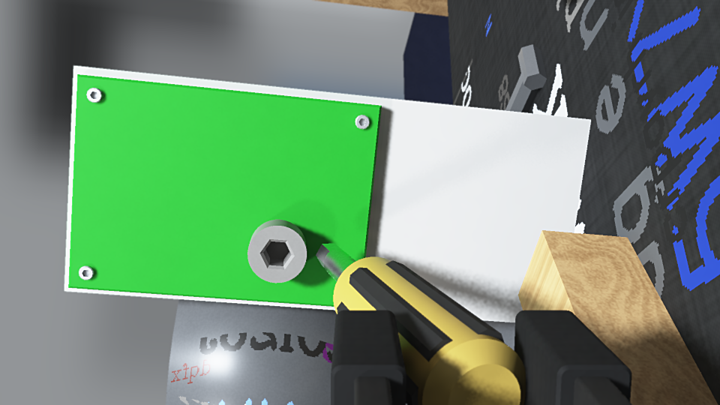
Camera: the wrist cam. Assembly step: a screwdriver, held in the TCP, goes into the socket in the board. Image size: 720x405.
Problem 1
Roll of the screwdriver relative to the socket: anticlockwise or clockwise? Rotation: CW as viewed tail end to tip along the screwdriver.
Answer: anticlockwise
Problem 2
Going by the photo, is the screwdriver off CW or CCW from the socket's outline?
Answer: It's off 6° CCW.
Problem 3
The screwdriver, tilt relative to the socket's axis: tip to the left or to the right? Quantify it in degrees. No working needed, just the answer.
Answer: left, 11°
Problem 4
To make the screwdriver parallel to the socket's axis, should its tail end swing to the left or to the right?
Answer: left
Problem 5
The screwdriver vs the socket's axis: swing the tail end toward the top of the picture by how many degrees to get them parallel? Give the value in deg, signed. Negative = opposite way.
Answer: 1
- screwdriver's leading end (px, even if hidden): (327, 254)
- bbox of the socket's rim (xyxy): [263, 242, 290, 266]
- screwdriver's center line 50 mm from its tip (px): (382, 305)
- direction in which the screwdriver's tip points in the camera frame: [-0.29, -0.16, 0.94]
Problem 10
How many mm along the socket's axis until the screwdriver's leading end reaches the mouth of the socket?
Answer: Unclear from nearly end-on: about 0 to 6 mm. A side view would help.
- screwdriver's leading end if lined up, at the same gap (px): (277, 255)
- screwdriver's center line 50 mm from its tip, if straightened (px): (338, 305)
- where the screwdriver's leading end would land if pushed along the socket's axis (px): (327, 252)
